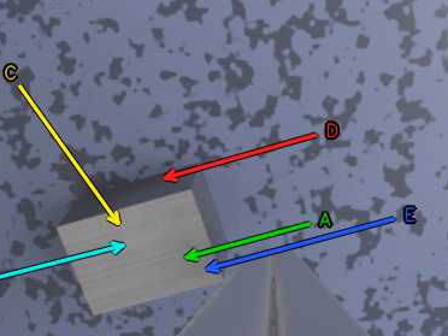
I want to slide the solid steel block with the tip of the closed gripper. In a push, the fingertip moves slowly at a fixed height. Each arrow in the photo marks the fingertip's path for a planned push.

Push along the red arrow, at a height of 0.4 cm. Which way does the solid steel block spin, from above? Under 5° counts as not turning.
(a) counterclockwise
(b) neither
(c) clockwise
a
